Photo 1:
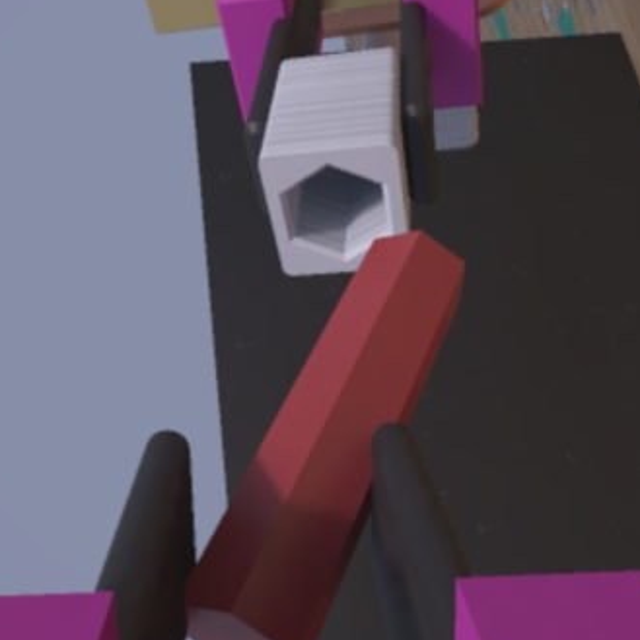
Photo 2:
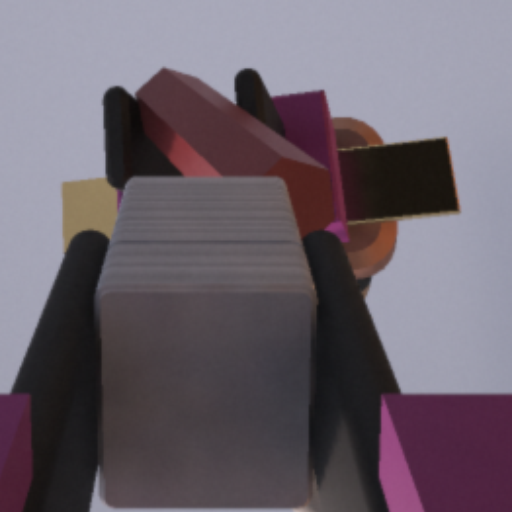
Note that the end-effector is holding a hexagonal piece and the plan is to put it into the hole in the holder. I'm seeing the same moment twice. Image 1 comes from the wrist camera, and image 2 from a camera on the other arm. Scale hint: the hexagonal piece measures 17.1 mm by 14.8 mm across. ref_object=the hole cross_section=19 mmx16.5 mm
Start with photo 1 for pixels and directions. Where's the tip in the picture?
[417, 269]

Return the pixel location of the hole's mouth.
[336, 214]

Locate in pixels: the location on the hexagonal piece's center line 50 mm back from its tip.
[289, 536]

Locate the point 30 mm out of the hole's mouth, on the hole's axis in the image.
[324, 339]

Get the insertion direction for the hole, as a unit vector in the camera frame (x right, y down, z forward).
[0.10, -0.65, 0.76]

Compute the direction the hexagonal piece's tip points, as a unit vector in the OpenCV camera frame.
[0.41, -0.66, 0.63]

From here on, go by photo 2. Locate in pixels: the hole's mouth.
[205, 262]

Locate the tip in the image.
[289, 207]

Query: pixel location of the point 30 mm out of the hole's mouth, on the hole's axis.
[205, 192]

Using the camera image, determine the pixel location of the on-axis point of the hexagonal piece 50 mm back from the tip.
[189, 120]

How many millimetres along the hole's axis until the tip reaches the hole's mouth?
11.2 mm

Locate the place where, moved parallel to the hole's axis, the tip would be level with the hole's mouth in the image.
[297, 235]

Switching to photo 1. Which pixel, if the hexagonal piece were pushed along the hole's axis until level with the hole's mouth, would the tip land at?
[416, 226]

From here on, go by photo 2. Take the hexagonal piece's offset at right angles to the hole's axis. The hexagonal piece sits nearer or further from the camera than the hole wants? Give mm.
Nearer, 2.3 mm.

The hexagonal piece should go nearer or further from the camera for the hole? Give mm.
Further, 2.3 mm.

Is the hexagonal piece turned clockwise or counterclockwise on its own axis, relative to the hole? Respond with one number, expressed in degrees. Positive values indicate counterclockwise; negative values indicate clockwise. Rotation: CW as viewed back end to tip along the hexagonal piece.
-9

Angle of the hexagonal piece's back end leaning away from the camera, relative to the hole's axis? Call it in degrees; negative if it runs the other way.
-5

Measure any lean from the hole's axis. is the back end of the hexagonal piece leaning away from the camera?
no

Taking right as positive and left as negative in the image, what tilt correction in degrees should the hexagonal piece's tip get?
-19°

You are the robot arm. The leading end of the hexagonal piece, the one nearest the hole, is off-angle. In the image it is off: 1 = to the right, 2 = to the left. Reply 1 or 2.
1
